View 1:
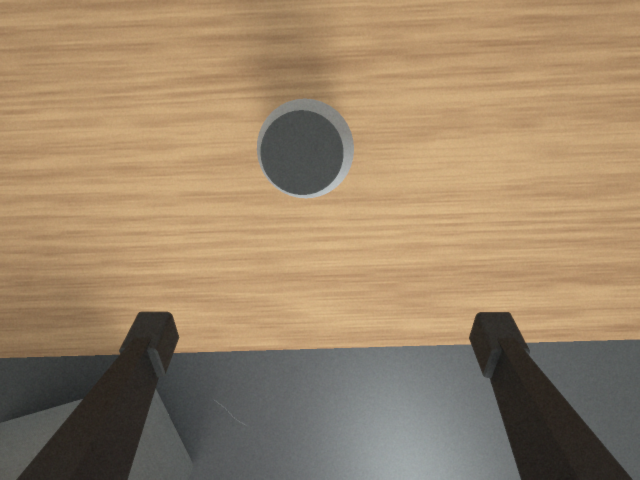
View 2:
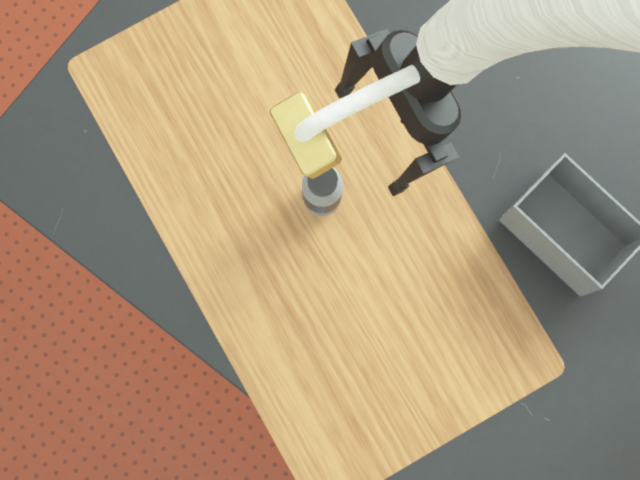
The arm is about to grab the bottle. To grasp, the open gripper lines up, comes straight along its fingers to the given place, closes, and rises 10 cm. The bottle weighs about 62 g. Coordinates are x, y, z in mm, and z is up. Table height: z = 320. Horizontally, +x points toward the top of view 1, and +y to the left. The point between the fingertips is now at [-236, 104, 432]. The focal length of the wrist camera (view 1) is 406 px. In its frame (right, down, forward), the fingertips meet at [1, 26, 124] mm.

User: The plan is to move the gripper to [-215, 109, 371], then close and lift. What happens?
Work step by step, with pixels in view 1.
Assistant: Open fingertips: [210, 217] and [415, 217]
Their height above the table: 51 mm
Way in: clear.
Between the pads: nothing. They close 6 mm to the side of it.
Answer: The fingers miss it, and close on air.
